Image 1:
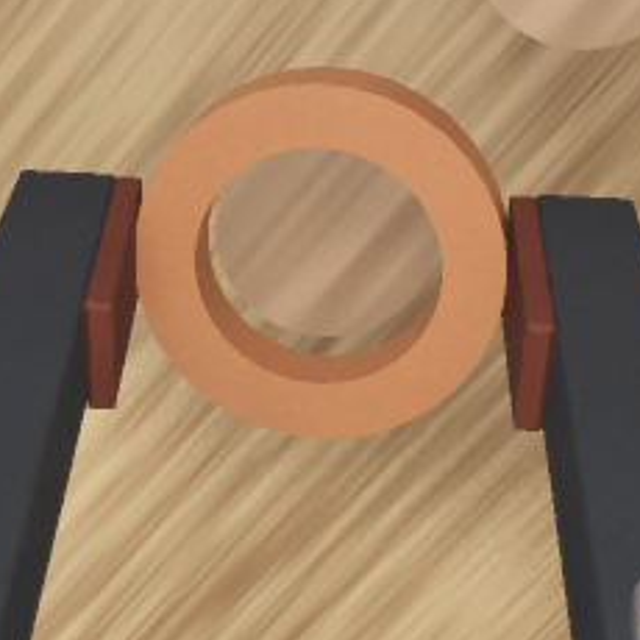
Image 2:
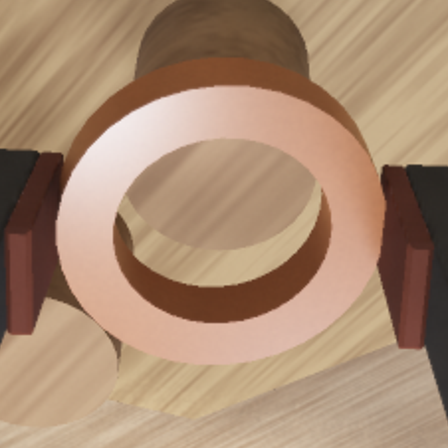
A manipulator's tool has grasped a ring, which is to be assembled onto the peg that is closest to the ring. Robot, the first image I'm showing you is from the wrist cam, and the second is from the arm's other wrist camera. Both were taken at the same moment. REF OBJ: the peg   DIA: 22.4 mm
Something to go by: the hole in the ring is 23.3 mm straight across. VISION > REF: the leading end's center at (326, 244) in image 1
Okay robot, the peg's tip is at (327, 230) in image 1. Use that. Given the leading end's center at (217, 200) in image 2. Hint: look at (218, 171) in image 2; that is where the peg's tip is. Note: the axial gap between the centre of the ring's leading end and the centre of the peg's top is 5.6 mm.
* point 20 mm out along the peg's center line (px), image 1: (324, 290)
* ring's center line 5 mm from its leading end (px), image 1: (320, 261)
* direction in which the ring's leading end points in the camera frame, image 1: [0.14, -0.38, 0.91]
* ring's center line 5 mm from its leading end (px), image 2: (221, 224)
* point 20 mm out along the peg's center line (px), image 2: (214, 279)
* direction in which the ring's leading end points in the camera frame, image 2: [-0.09, -0.52, 0.85]
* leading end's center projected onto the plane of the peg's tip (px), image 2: (218, 172)
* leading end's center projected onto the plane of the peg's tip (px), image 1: (327, 228)

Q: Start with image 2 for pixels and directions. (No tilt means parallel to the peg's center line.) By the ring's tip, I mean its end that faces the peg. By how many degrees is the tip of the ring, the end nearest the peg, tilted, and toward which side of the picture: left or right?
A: 6° to the left

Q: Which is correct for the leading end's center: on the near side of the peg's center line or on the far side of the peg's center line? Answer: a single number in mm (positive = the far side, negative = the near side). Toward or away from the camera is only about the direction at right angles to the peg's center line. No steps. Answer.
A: 0.2

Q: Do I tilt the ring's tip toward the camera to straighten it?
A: Yes.

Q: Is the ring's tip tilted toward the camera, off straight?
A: No.
